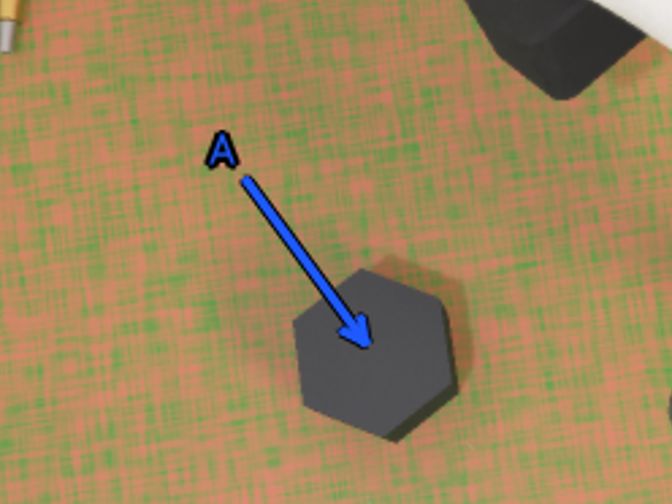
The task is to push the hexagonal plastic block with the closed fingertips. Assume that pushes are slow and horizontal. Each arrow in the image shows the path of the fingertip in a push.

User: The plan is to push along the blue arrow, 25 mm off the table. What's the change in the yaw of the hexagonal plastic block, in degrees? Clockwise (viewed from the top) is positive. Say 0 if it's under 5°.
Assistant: 0
